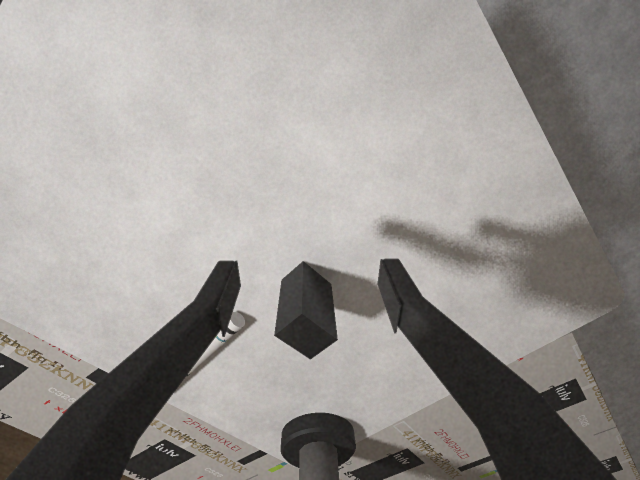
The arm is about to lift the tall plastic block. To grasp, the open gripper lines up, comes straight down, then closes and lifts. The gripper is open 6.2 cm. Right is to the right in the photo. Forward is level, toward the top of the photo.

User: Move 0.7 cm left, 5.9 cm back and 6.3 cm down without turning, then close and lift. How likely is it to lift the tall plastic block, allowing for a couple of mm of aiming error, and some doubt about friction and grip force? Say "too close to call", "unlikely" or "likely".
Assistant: unlikely
